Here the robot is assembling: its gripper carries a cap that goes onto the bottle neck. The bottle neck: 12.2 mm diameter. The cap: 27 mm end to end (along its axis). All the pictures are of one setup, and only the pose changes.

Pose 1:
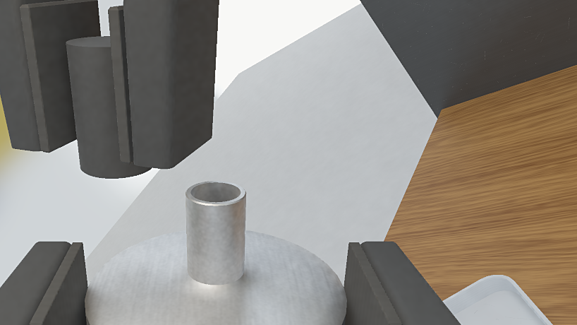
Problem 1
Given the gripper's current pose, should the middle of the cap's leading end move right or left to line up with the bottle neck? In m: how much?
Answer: 0.020 m right
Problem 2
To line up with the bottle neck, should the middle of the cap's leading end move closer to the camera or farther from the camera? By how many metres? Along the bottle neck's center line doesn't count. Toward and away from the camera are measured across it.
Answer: 0.017 m closer
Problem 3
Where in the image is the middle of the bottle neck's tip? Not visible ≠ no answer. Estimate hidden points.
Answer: (215, 191)

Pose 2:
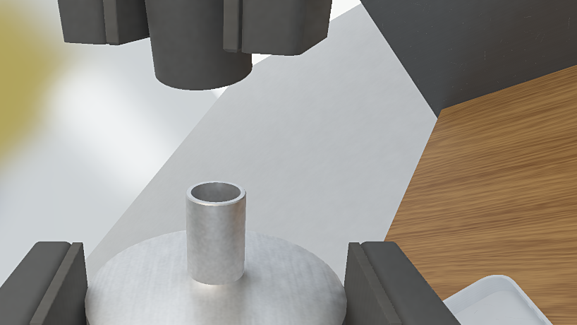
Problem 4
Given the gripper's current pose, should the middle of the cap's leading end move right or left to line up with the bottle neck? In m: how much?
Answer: 0.002 m right
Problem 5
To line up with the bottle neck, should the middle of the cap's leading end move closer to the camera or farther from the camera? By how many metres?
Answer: 0.005 m farther
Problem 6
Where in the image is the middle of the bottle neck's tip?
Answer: (215, 191)

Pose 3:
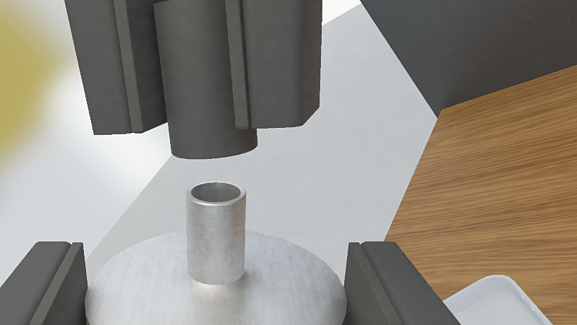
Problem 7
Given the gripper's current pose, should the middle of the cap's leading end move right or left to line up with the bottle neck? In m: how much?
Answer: 0.000 m
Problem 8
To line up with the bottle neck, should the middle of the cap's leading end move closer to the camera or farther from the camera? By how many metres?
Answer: 0.000 m
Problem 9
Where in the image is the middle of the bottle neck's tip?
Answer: (215, 191)
